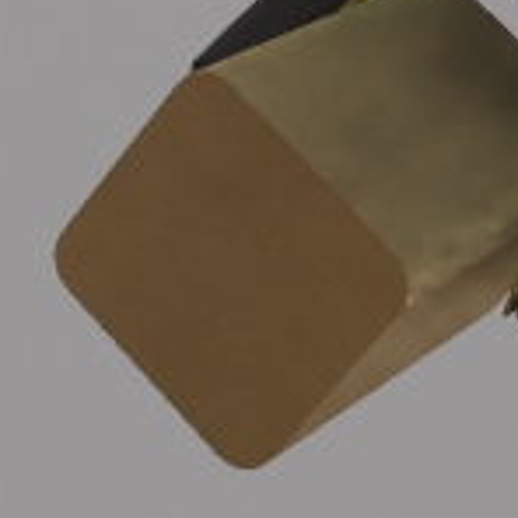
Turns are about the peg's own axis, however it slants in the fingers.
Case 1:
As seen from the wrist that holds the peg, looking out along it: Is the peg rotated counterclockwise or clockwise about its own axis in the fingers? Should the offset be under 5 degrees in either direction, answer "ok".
counterclockwise

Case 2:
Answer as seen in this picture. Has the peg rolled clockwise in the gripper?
yes

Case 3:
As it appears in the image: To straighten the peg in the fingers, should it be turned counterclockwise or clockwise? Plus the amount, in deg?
10 degrees counterclockwise
